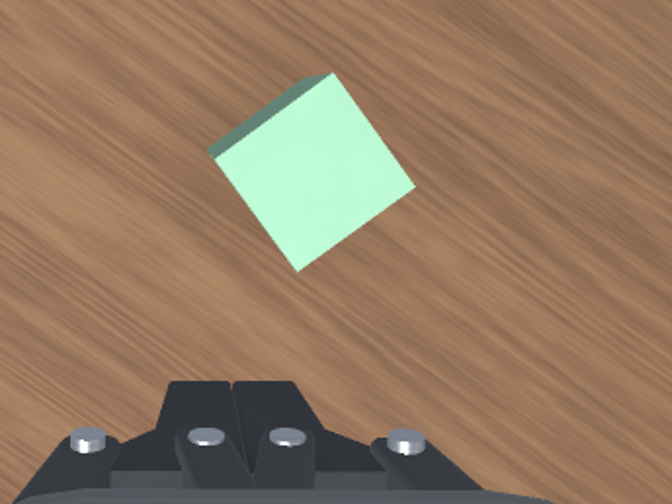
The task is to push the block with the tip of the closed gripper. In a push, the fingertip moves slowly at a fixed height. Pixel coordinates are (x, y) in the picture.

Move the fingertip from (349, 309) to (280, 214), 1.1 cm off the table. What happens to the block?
It slides, and turns clockwise by about 35° (seen from above).
